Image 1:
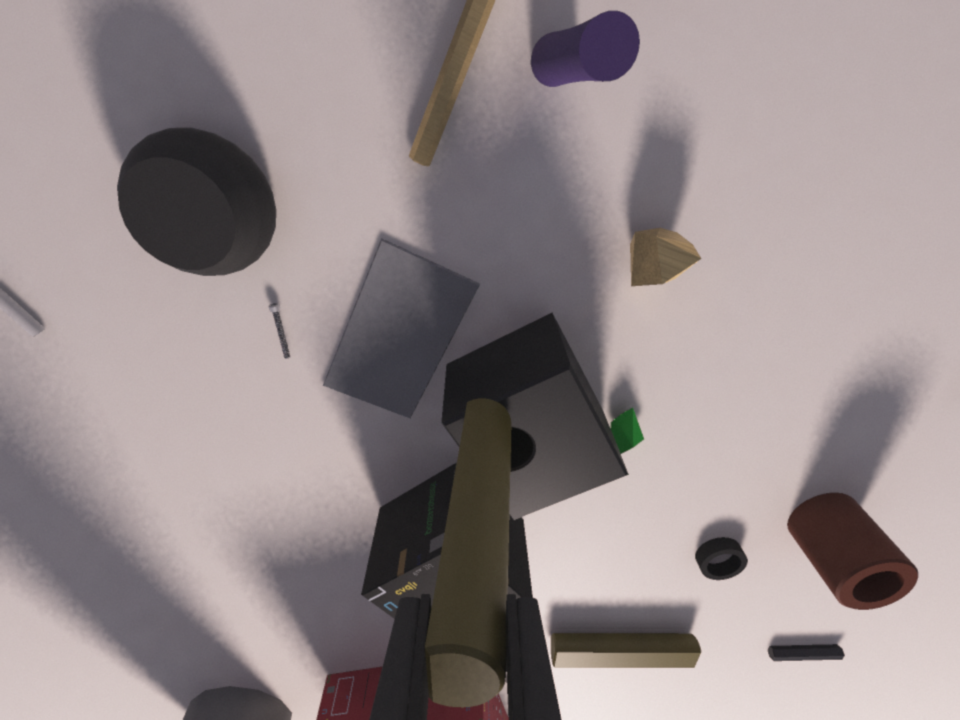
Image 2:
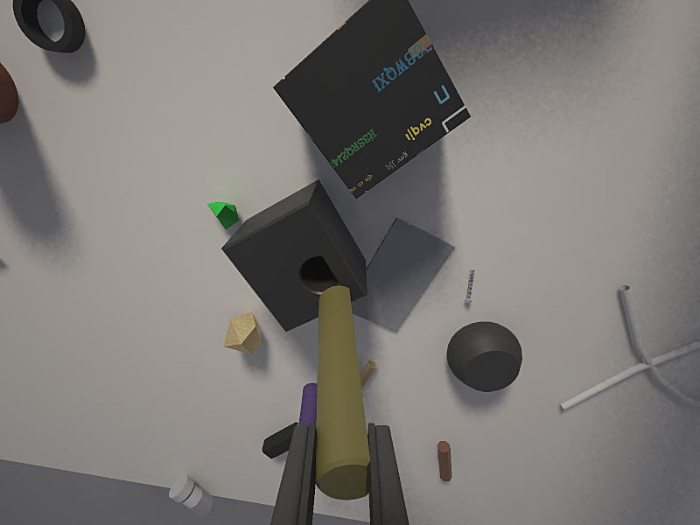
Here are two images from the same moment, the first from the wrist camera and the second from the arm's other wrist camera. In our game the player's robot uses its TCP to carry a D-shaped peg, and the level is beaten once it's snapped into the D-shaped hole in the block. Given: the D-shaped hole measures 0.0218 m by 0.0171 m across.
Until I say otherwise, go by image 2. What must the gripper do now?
Swing the D-shaped peg's rear end 5° to the left, pivoting on its tip. Roll it 29° anticlockwise, as seen from its rear end. Shift the D-shaped peg 12 mm to the left and 14 mm nearer to the camera. Then push it straight in.
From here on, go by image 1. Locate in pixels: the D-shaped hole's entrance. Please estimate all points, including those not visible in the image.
(506, 449)
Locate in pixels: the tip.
(483, 420)
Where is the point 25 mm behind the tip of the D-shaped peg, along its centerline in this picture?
(478, 462)
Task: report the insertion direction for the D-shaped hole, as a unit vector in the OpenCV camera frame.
[-0.02, -0.49, 0.87]
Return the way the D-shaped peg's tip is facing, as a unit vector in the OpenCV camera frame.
[0.07, -0.46, 0.89]
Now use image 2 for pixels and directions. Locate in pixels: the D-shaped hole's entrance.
(320, 275)
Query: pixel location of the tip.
(338, 300)
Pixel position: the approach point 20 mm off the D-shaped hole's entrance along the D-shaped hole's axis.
(316, 295)
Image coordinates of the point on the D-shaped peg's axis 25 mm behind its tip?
(340, 329)
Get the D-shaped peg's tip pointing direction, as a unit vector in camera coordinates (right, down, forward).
[-0.07, -0.48, 0.88]
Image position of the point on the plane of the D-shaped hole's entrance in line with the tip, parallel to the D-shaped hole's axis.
(338, 300)
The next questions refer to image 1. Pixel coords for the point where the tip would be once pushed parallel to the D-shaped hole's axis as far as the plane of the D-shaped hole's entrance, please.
(483, 419)
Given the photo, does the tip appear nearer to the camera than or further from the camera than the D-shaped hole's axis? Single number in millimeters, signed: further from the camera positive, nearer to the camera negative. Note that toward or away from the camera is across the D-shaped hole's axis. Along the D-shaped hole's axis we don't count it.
-16
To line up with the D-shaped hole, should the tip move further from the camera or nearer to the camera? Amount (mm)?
further, 16 mm
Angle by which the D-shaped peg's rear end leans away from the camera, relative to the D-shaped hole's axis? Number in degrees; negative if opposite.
-3
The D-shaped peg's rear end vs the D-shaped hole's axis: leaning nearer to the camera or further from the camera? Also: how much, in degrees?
nearer, 3°
